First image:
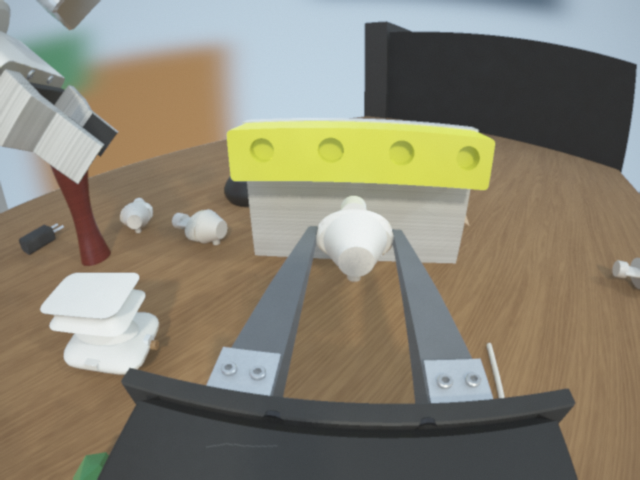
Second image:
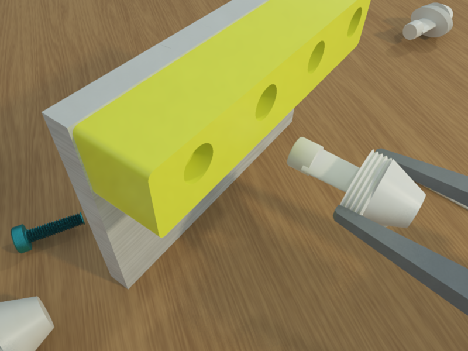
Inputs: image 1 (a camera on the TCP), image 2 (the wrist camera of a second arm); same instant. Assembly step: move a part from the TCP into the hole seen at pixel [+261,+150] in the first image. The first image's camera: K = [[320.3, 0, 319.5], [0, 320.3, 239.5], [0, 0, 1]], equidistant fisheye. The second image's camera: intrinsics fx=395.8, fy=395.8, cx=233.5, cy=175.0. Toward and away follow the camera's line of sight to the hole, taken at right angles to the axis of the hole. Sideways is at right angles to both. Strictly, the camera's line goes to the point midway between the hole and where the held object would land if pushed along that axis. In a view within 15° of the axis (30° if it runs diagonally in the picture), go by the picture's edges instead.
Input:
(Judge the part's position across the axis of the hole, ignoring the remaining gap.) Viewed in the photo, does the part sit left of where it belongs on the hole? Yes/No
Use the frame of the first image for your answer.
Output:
No

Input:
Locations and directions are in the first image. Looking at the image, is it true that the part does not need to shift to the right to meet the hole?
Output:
Yes

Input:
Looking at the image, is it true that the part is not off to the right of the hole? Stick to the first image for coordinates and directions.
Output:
No

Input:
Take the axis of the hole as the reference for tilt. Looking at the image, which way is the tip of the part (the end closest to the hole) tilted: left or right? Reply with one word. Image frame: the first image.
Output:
left

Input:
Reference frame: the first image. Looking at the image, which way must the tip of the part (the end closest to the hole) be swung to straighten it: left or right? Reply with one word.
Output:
right

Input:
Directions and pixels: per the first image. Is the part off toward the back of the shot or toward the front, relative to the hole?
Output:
Toward the back

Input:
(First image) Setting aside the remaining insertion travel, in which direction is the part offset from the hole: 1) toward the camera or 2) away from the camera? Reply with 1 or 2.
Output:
2

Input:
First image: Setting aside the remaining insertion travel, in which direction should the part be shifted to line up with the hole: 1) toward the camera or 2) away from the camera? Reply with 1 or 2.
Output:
1
